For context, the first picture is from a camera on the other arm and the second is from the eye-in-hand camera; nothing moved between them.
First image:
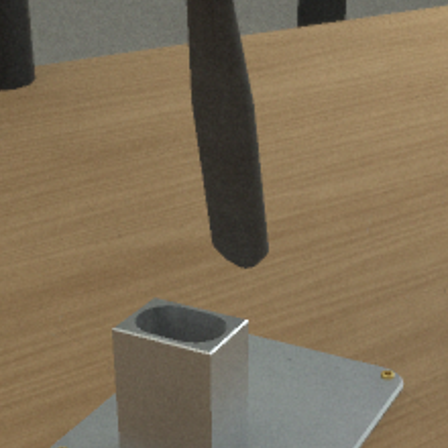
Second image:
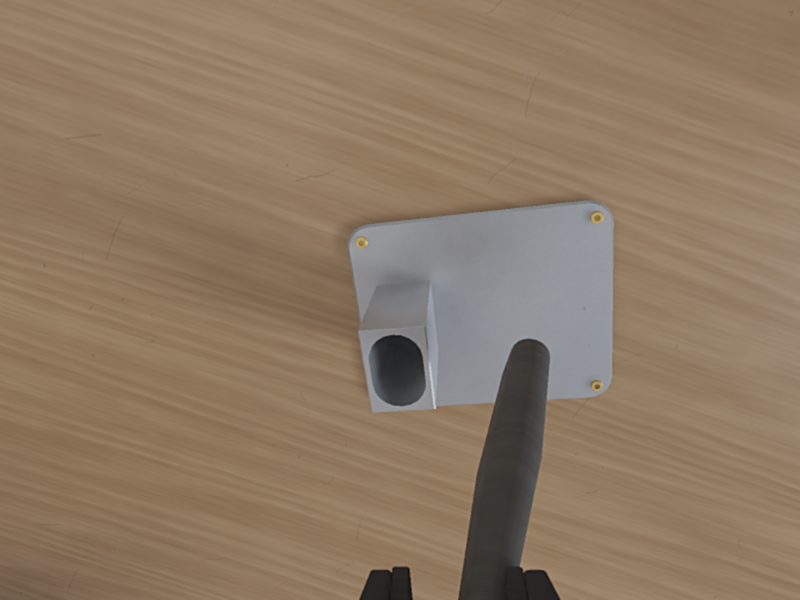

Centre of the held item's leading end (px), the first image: (241, 258)
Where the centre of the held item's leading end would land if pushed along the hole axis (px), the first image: (241, 267)
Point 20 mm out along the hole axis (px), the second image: (389, 411)

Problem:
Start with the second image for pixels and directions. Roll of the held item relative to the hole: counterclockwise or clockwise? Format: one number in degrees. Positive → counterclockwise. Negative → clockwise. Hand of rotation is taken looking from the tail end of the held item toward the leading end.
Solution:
-21

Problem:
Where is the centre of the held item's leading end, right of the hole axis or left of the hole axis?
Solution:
Right

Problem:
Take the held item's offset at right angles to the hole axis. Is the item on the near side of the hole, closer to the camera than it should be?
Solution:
Yes
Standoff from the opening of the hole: 2.5 mm
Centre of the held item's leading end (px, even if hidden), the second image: (526, 360)
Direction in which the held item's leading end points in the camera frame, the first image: [0.08, 0.75, 0.65]

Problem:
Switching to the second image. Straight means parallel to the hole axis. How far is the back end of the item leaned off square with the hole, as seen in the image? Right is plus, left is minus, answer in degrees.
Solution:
-13°

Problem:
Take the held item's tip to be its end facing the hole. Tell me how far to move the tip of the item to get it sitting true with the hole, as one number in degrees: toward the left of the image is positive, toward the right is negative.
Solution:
13°
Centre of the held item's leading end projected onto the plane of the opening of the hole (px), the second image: (525, 356)
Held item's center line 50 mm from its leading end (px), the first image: (219, 77)
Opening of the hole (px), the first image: (181, 323)
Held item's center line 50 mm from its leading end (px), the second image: (503, 492)
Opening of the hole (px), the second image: (397, 371)
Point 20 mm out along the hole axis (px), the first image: (178, 243)
